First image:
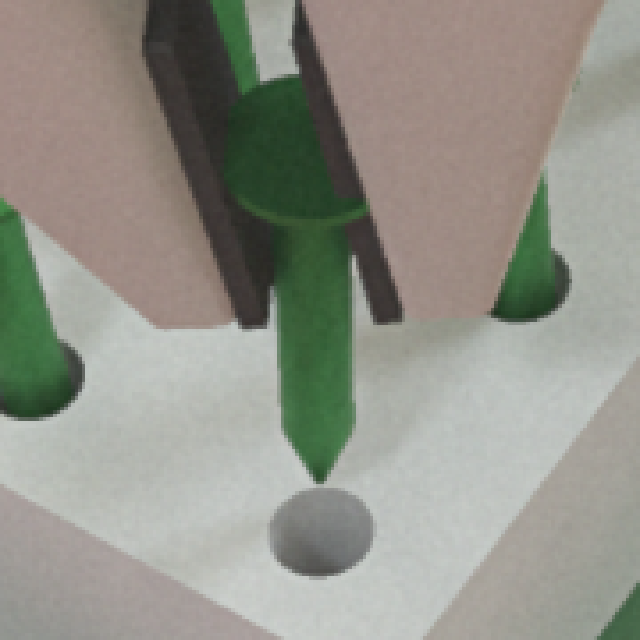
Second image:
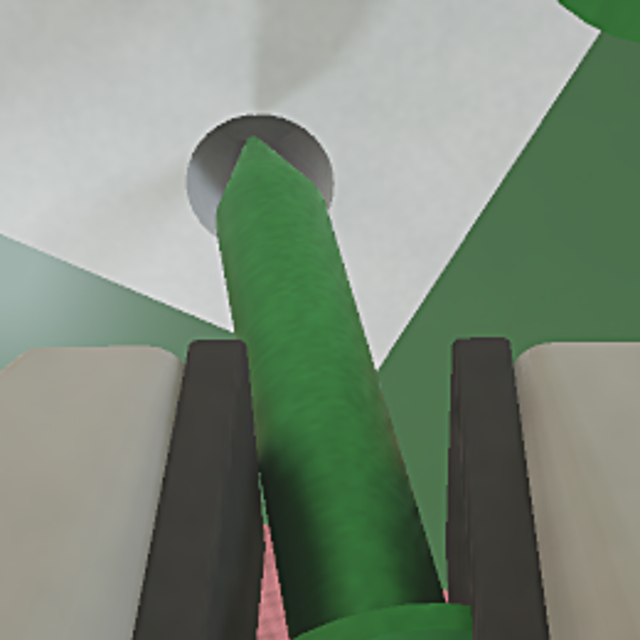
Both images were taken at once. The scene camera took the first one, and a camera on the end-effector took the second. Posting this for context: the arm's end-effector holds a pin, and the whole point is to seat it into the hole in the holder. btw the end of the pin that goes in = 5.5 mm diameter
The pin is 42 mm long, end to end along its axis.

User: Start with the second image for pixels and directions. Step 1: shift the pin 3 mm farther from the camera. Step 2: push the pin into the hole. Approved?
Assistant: Not yet. Swing the pin's back end 5.3 degrees left, pivoting on its tip. Then make that move, and push it straight in.
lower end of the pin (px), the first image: [319, 480]
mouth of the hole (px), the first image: [321, 532]
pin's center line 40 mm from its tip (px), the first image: [309, 161]
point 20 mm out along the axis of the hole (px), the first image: [291, 383]
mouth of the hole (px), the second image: [260, 185]
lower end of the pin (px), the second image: [253, 143]
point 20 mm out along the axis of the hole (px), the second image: [269, 395]
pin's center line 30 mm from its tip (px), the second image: [342, 514]
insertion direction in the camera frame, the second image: [-0.08, -0.69, 0.72]
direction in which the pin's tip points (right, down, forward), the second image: [-0.18, -0.70, 0.70]
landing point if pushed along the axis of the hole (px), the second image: [252, 127]
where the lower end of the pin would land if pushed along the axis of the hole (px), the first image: [322, 494]
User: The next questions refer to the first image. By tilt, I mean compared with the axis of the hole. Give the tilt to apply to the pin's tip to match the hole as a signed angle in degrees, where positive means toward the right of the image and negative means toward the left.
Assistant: +4.9°
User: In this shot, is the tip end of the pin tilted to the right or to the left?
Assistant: It's tilted to the left.
